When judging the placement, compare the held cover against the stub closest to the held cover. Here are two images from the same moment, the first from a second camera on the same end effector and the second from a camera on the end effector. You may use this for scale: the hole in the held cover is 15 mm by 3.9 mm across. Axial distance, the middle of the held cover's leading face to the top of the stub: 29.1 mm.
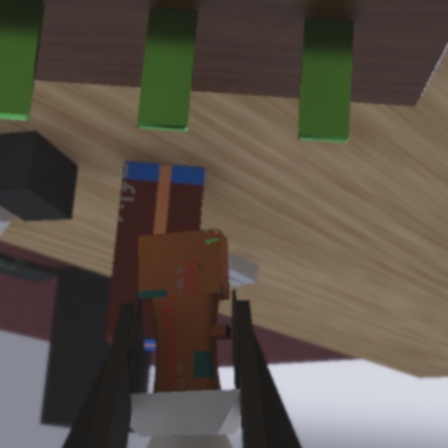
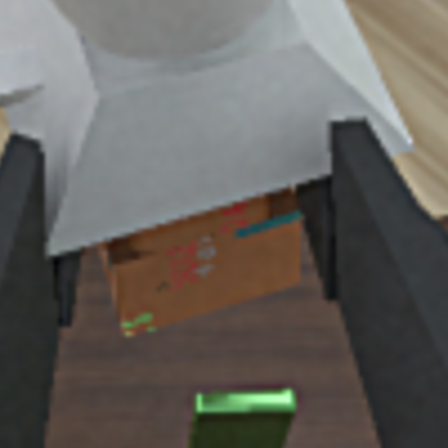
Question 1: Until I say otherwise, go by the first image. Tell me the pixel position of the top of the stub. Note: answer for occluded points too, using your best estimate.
(162, 128)
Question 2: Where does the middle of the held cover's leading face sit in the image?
(183, 237)
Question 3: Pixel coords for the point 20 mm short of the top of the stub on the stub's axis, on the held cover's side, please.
(155, 196)
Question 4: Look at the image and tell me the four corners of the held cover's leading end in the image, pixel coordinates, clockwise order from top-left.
(137, 235), (218, 227), (228, 238), (150, 245)
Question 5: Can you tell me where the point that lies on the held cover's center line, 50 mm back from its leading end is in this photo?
(188, 419)
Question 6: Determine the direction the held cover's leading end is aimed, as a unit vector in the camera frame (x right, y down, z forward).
[-0.03, -0.99, 0.15]
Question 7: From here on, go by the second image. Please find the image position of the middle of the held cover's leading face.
(200, 270)
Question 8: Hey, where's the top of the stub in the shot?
(246, 399)
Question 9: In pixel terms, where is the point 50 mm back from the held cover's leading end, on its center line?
(177, 20)
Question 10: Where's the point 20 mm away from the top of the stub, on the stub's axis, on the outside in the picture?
(260, 340)
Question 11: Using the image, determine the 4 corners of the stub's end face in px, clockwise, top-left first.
(201, 396), (290, 392), (291, 402), (202, 406)
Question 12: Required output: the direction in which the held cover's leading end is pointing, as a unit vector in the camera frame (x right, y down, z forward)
[0.03, 0.69, 0.72]
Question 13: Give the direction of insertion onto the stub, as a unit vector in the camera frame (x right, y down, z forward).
[-0.08, 0.65, 0.76]
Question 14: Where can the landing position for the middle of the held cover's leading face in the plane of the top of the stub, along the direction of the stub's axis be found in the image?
(186, 363)
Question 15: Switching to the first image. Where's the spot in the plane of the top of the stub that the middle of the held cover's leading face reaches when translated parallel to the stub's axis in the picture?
(192, 139)
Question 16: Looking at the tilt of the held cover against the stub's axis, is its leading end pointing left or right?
Left
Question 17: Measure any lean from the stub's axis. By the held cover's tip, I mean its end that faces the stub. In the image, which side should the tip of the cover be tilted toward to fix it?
Right
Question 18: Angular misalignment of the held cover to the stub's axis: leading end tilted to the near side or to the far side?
Near side
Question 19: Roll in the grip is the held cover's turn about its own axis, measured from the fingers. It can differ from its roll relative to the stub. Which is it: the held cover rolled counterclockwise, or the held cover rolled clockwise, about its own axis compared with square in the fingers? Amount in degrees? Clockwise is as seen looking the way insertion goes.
Counterclockwise, 13°
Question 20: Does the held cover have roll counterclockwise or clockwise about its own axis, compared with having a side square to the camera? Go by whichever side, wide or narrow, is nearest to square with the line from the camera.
Counterclockwise
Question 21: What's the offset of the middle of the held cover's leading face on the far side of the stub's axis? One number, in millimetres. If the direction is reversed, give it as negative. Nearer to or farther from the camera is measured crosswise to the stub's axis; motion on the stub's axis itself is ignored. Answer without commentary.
+4.8
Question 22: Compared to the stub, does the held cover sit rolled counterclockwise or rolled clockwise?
Counterclockwise
